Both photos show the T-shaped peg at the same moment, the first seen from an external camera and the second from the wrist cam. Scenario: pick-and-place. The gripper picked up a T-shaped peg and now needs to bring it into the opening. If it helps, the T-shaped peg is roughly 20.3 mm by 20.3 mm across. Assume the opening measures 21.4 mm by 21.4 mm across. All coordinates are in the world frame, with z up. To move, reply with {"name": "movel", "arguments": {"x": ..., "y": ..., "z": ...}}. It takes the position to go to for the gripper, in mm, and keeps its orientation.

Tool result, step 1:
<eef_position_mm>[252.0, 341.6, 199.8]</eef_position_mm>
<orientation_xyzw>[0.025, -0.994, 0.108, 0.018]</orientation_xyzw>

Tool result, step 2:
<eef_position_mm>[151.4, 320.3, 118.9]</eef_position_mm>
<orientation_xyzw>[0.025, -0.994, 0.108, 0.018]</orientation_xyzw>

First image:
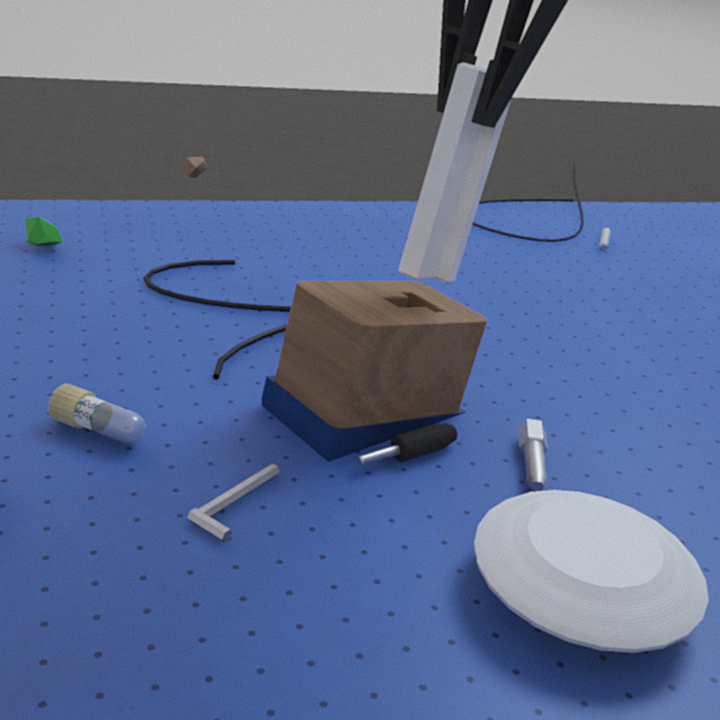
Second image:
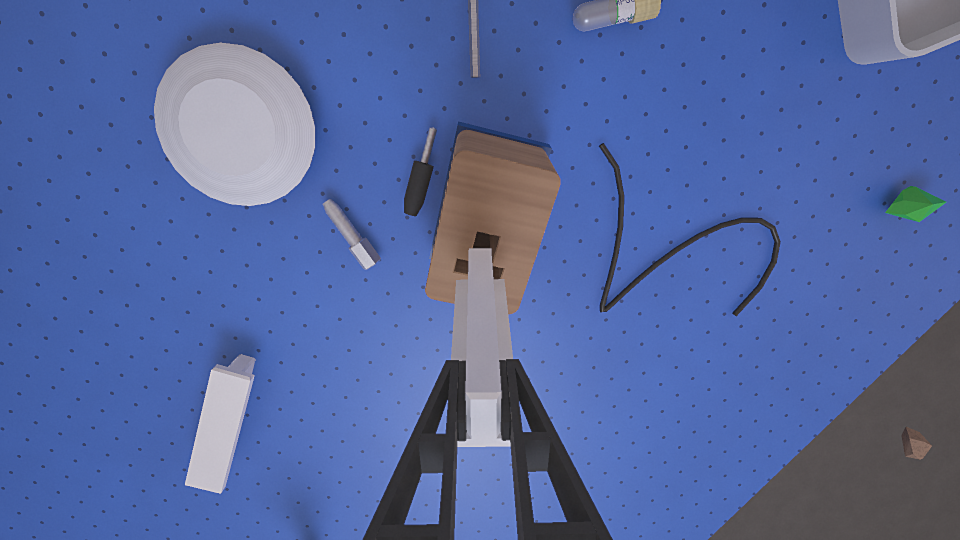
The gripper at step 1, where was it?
[252.0, 341.6, 199.8]
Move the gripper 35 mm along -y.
{"name": "movel", "arguments": {"x": 151.4, "y": 285.3, "z": 118.9}}
